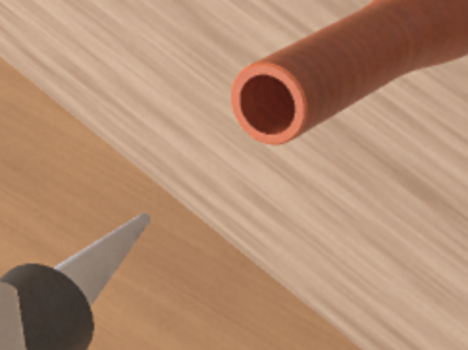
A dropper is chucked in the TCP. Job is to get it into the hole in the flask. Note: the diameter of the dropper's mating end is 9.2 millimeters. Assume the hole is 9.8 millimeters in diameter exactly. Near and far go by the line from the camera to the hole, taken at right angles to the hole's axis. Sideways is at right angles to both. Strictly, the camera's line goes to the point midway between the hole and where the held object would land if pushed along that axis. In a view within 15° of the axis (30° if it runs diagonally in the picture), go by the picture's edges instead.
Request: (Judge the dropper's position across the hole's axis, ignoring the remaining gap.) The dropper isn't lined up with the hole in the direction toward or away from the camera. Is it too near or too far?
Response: Too far
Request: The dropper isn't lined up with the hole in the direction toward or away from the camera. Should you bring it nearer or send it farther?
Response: Nearer
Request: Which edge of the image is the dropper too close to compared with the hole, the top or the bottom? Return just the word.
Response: bottom
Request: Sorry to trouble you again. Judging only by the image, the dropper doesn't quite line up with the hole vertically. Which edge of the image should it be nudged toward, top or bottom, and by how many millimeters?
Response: Top, 6.0 mm
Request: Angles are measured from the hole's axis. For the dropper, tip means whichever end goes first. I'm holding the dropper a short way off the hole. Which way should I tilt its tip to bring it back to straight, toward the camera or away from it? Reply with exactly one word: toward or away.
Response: toward
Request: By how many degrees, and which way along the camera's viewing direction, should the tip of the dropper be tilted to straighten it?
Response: 11° toward the camera
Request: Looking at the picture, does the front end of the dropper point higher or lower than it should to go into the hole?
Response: higher
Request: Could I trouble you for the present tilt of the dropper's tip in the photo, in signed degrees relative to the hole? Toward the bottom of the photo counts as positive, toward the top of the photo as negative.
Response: -7°
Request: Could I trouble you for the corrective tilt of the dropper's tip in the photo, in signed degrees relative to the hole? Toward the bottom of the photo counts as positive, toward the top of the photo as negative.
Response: +7°
